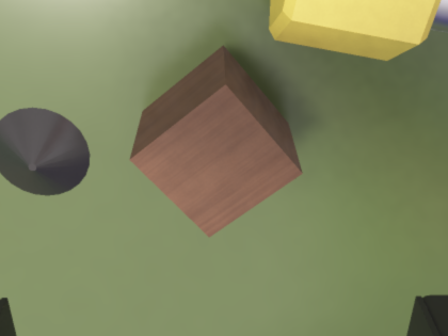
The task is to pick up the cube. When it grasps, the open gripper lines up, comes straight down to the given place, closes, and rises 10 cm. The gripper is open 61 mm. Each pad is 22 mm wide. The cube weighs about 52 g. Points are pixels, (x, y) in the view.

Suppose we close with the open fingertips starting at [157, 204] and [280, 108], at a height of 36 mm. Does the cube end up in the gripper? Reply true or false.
true
